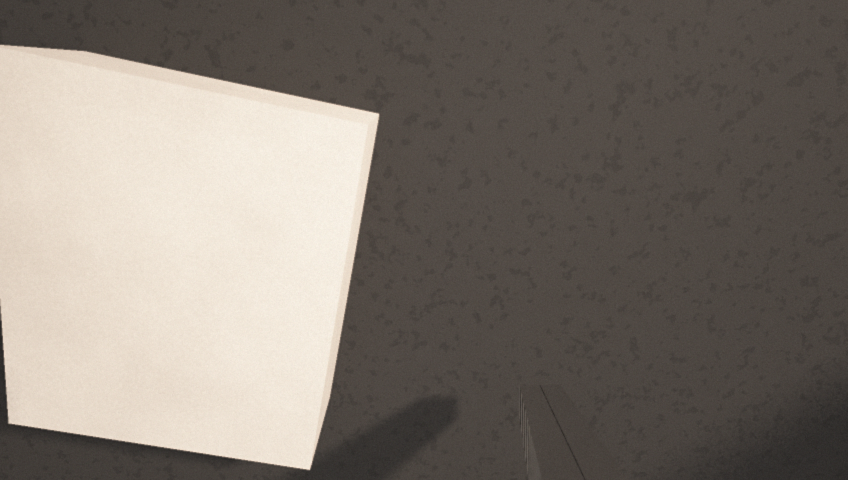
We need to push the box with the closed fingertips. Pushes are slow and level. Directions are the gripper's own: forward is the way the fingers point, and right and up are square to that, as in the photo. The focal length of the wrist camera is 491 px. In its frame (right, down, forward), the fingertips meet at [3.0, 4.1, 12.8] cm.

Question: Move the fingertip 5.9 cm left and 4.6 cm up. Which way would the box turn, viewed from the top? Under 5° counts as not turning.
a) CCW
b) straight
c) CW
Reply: a

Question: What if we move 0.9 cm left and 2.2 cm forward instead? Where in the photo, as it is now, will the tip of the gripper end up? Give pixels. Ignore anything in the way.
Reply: [490, 352]

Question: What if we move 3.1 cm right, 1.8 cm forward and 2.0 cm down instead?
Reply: [622, 410]
